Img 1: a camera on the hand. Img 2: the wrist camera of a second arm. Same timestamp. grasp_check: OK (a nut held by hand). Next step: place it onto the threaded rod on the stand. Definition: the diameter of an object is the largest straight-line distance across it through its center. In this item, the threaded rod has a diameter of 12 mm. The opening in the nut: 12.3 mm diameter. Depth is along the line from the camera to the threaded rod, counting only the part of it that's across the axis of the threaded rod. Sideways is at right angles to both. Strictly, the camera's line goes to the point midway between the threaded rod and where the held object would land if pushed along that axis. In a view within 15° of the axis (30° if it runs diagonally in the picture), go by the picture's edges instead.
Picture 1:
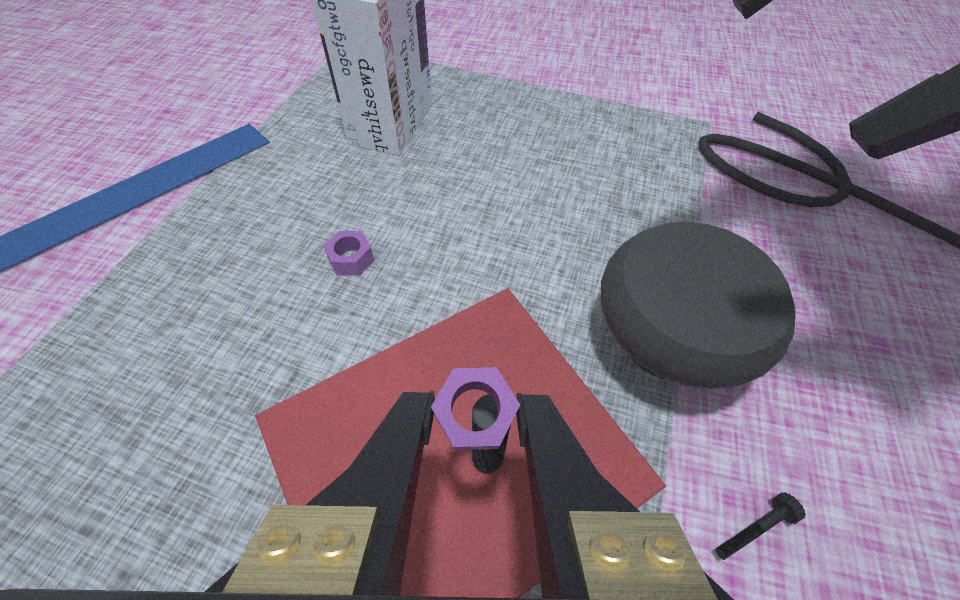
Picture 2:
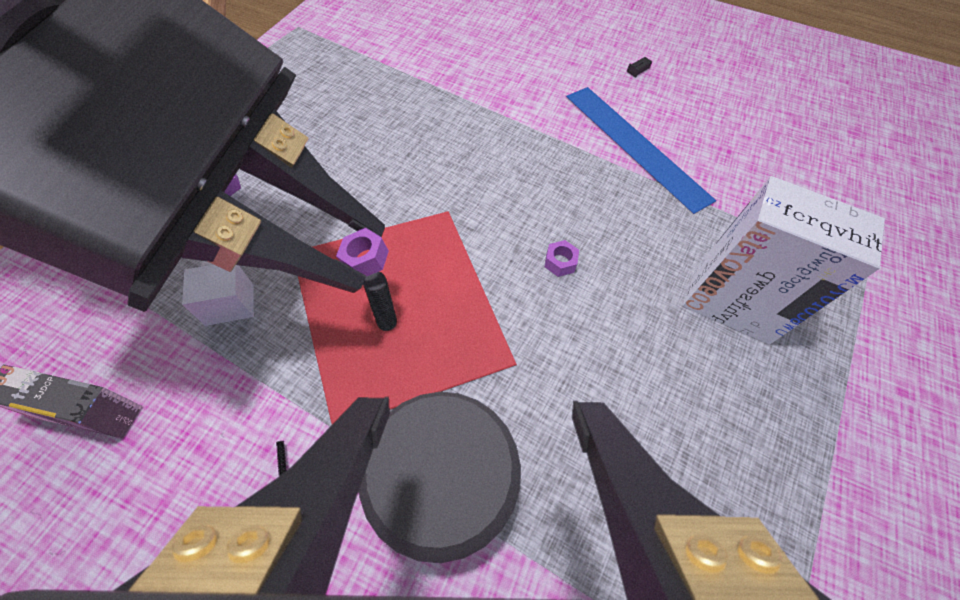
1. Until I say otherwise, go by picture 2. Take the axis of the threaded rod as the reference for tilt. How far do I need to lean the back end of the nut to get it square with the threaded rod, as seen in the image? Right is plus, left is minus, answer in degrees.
11°
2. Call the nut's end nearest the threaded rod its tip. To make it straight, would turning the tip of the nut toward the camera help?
No
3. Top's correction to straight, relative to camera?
6° toward the camera.
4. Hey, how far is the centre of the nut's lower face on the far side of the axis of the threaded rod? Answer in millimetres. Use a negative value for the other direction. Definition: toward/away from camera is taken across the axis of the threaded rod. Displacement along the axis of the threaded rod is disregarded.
6
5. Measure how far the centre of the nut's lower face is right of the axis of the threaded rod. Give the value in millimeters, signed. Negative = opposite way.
0
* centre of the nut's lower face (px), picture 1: (475, 412)
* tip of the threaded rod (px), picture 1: (492, 412)
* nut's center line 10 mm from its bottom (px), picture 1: (475, 406)
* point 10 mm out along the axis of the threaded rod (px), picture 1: (493, 398)
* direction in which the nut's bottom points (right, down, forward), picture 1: [-0.03, 0.37, 0.93]
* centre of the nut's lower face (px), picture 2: (367, 260)
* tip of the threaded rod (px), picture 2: (374, 280)
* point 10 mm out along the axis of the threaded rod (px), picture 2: (370, 268)
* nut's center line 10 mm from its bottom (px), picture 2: (359, 247)
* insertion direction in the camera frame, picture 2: [-0.05, 0.48, 0.87]
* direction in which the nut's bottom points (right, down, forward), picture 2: [0.16, 0.50, 0.85]
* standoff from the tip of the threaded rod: 9 mm
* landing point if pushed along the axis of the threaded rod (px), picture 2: (370, 270)
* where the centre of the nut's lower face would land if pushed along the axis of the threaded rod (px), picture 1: (474, 423)
